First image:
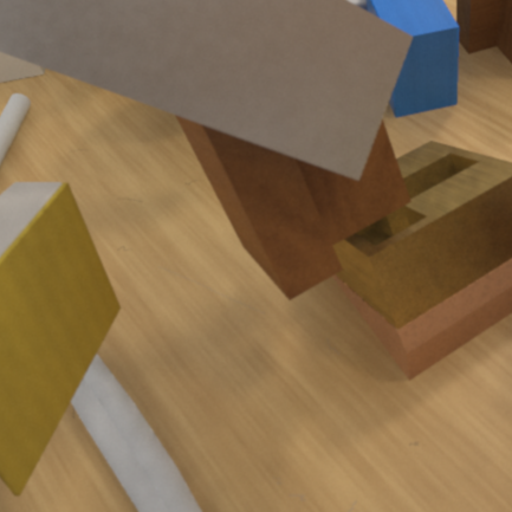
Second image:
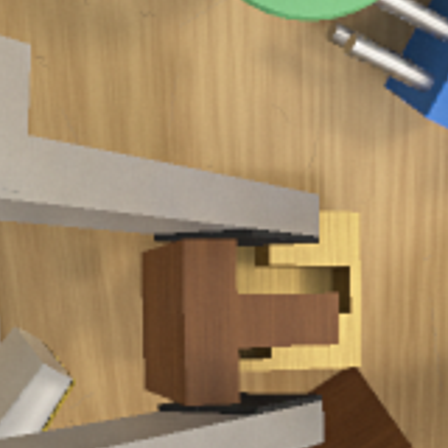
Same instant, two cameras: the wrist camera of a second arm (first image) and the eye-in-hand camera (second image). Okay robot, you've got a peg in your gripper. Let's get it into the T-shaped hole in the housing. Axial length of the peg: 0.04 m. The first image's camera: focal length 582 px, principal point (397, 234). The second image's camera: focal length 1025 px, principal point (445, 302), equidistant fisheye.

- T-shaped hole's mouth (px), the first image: (405, 189)
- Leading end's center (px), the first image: (334, 231)
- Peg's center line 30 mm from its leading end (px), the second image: (247, 320)
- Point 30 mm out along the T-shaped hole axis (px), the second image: (336, 286)
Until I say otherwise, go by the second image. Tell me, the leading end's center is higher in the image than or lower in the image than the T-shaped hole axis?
Lower
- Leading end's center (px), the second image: (208, 319)
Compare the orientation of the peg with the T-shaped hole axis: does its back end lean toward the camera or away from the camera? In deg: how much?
0 deg
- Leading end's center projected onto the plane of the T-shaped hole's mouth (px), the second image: (206, 319)
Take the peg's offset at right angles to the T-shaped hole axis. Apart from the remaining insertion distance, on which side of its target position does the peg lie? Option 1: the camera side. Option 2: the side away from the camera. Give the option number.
1
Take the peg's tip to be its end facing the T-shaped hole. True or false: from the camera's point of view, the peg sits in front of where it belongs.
True
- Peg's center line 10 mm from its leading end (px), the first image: (313, 183)
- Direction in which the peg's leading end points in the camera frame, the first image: [0.31, 0.84, 0.44]
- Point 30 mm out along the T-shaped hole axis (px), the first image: (354, 43)
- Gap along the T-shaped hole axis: 2.0 mm
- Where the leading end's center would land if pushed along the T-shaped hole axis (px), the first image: (338, 241)
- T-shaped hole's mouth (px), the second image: (287, 289)
